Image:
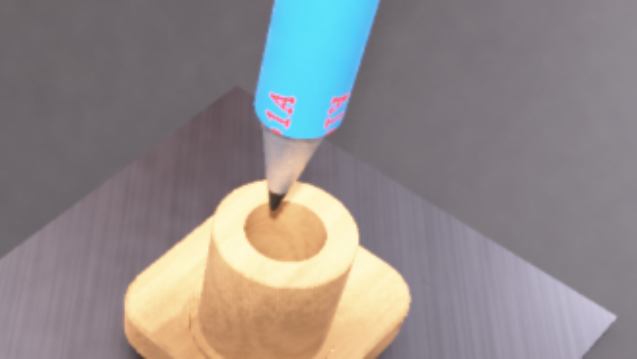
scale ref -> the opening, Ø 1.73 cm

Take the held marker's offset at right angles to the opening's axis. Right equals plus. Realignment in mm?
3.5 mm
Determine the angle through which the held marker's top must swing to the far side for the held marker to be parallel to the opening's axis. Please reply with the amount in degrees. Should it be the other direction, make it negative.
2.3
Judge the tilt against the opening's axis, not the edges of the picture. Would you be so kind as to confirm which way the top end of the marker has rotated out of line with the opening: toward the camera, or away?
Toward
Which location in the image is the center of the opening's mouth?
(285, 230)
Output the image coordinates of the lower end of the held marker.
(273, 207)
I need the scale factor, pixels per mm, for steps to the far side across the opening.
3.6
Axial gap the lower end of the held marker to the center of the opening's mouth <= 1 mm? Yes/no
No
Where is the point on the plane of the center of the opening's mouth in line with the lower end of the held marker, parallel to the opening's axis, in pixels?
(268, 227)
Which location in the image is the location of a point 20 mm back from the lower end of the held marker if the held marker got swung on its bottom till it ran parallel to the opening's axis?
(290, 135)
